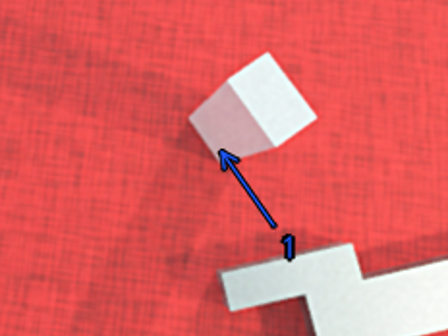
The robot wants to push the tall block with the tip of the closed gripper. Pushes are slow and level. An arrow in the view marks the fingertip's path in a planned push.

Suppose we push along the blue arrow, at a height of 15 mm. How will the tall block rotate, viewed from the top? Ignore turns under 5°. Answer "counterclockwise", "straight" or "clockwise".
clockwise

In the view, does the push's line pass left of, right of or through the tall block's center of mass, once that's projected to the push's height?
Left of it

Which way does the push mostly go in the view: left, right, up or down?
up

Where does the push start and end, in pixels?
From [274, 225] to [221, 152]
